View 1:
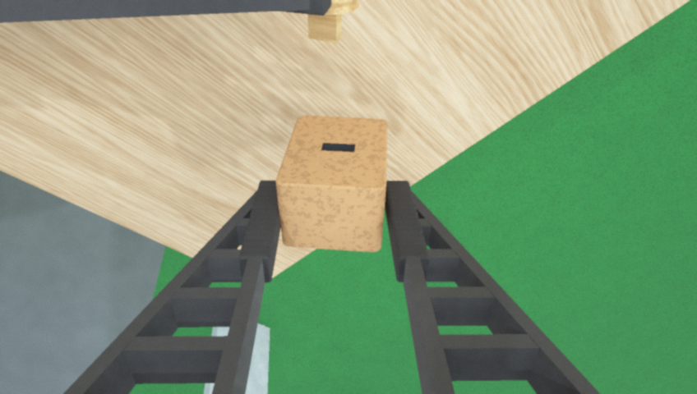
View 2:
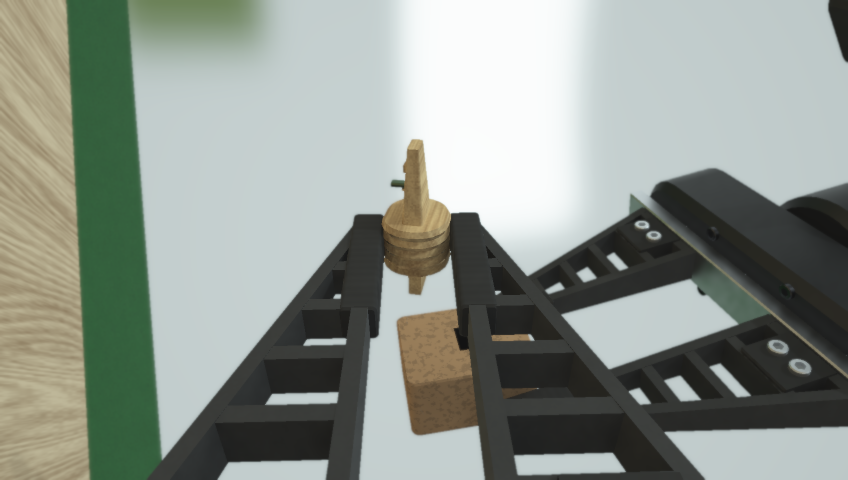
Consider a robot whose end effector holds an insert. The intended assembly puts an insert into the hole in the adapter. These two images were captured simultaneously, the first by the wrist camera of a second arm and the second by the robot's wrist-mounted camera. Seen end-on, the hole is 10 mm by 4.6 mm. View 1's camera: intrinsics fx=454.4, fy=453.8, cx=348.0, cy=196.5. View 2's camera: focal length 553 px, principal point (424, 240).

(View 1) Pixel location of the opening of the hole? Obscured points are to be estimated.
(338, 147)

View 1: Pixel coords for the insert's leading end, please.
(324, 39)

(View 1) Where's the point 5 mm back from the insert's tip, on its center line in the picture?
(324, 21)

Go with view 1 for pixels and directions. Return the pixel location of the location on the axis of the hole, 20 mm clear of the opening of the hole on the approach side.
(338, 84)

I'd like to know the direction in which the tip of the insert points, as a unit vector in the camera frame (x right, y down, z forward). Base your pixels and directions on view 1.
[-0.03, 0.76, 0.65]

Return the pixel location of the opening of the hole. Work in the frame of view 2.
(463, 338)

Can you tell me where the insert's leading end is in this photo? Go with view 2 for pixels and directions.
(418, 285)

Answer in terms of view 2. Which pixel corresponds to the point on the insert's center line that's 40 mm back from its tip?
(415, 148)

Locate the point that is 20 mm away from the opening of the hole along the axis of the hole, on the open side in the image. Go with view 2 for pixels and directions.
(462, 288)

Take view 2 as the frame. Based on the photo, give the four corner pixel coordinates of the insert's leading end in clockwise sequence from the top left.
(415, 275), (426, 276), (420, 295), (409, 294)

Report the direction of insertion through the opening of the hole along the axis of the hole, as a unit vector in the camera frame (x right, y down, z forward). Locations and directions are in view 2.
[0.06, 0.82, 0.57]

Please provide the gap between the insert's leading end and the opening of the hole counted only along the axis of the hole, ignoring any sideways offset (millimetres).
27.7 mm

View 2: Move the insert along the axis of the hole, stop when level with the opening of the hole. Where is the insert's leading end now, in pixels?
(424, 356)

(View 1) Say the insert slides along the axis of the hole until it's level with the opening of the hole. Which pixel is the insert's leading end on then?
(326, 125)

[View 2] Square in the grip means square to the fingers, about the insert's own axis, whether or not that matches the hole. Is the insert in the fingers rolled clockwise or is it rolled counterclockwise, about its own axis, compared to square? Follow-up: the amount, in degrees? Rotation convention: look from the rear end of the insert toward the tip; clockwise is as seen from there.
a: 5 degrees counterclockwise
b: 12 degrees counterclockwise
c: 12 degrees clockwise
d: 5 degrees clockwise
c

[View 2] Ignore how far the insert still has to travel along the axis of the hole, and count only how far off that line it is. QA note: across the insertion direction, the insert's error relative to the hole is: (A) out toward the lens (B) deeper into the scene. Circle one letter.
A

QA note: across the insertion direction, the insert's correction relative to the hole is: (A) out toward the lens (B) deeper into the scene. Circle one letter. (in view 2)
B

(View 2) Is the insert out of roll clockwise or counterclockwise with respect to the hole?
clockwise

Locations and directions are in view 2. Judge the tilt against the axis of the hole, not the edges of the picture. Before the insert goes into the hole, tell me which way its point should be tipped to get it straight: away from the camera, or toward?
Away

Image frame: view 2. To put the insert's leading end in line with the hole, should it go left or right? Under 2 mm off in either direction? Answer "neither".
right

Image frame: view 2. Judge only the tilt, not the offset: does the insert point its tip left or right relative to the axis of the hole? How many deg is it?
left, 3 degrees

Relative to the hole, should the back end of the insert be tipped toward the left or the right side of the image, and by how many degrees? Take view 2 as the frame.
Toward the left side, 3 degrees
